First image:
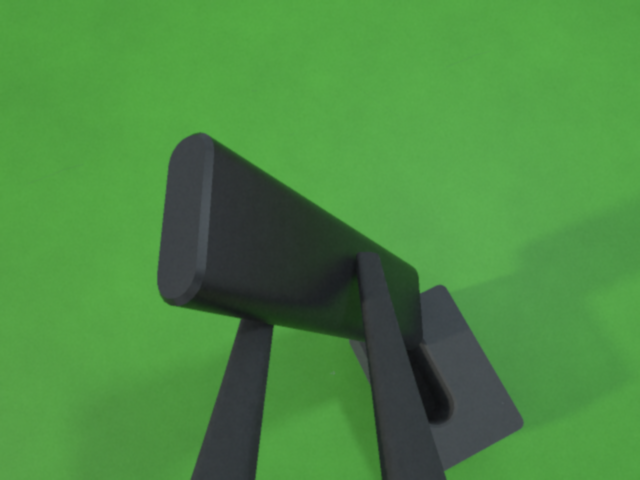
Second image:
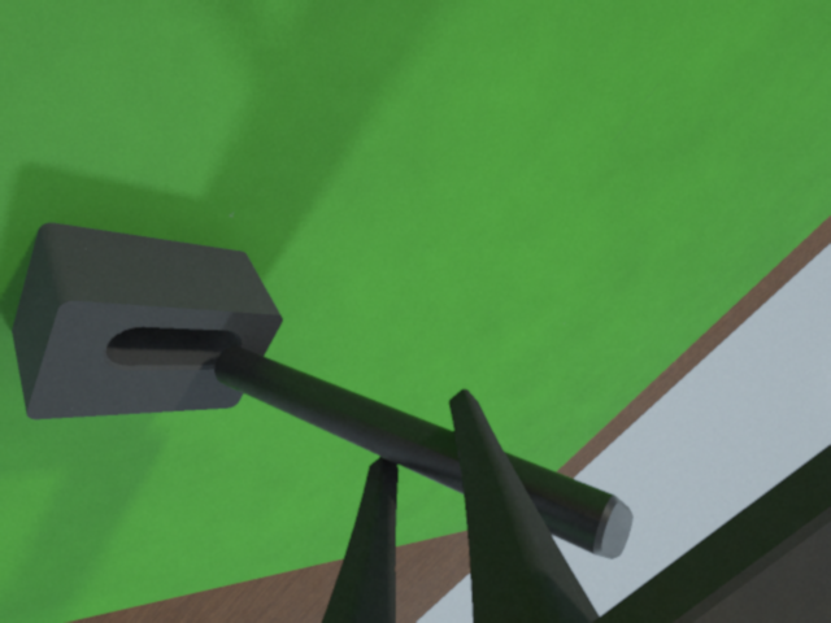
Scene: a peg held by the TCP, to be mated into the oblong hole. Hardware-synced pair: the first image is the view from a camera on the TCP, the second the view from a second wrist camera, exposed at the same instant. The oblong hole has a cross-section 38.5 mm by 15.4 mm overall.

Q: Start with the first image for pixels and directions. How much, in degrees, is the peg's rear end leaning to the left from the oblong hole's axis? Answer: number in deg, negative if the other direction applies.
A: 31
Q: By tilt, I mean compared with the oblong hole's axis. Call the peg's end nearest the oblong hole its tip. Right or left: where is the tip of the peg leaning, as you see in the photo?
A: right
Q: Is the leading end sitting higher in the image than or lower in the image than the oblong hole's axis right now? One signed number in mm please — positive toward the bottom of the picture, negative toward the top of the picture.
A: -28.1
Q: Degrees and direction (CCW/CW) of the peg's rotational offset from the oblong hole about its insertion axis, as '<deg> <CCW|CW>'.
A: 26 CW
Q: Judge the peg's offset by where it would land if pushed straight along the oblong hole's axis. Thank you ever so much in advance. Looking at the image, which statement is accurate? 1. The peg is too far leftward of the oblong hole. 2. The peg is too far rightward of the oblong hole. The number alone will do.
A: 1
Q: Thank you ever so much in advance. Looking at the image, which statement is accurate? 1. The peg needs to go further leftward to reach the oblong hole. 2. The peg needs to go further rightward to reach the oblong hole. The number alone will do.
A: 2
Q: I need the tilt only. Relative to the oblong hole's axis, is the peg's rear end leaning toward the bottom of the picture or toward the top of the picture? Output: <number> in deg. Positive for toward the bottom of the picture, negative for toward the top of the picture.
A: 1
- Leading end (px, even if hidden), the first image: [406, 306]
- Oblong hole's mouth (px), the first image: [420, 376]
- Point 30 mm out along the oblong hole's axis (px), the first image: [440, 372]
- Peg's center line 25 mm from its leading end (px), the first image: [382, 296]
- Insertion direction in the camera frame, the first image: [0.00, 0.32, 0.95]
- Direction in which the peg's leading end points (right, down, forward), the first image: [0.52, 0.25, 0.82]
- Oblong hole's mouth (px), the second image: [177, 349]
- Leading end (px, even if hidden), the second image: [253, 375]
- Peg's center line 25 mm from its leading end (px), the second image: [306, 397]
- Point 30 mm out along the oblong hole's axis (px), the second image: [208, 427]
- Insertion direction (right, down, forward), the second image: [-0.50, -0.67, 0.54]
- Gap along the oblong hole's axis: 3.1 mm
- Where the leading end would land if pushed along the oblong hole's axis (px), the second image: [250, 368]
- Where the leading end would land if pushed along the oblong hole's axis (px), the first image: [405, 307]
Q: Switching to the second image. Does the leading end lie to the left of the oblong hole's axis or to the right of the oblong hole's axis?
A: Right
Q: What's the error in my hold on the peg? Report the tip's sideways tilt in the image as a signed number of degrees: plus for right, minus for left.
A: -26°
